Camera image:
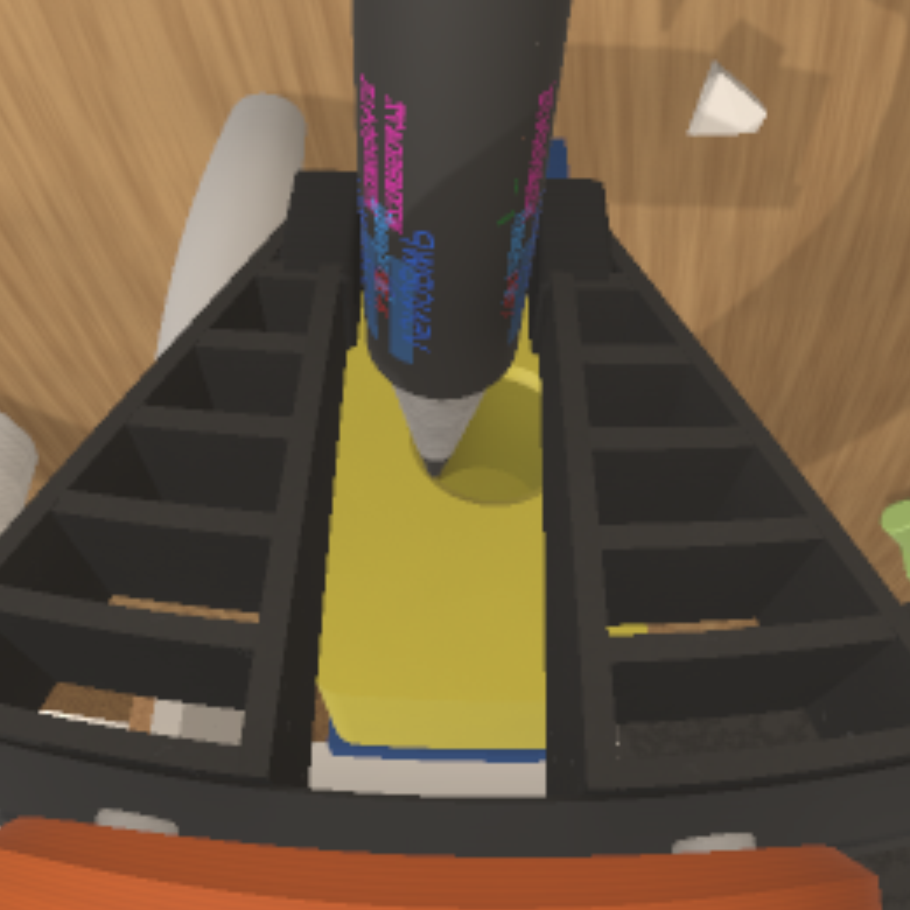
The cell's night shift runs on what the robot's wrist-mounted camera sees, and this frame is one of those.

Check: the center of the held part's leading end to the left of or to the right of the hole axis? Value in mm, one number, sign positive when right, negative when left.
-8.9
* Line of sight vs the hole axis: 31 degrees
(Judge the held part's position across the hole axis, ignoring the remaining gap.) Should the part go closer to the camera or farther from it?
Farther
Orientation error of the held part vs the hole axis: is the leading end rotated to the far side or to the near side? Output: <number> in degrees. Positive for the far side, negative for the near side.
+1
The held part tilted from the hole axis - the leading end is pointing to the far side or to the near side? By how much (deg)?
1 degree to the far side
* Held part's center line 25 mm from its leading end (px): (439, 387)
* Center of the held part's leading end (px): (434, 472)
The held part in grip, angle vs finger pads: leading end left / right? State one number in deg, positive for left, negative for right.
+1
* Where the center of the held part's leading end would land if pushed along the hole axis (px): (433, 496)
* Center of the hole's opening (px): (493, 431)
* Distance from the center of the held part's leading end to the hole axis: 15.9 mm
